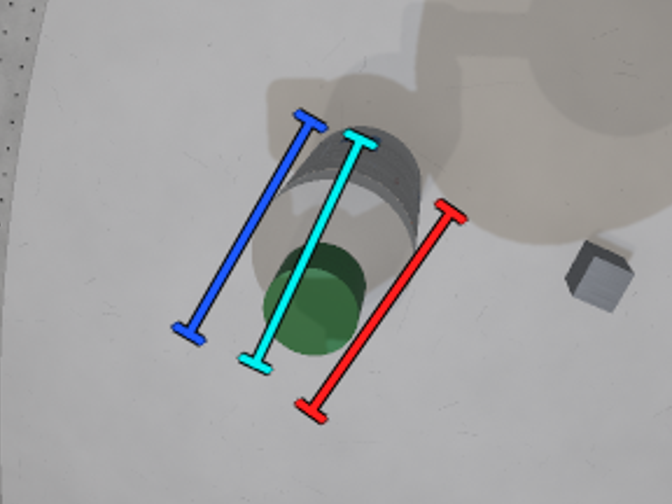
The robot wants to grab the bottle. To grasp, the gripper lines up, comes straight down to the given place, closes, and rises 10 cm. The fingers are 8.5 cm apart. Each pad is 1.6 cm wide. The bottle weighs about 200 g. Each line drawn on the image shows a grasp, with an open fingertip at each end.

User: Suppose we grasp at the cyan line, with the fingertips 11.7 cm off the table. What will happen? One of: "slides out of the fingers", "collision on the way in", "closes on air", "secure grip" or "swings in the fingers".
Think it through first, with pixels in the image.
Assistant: Open fingertips: [255, 363] and [360, 139]
Way in: clear.
The fingers overlap it by 2.2 cm from their tips.
Width at the pads: 2.8 cm
Once gripped, the pads press on it about 15° from head-on.
Weight: about 200 g
Center of mass: [346, 223], 0.8 cm horizontally from the middle of where it's gripped
The pads can hold that.
Answer: secure grip
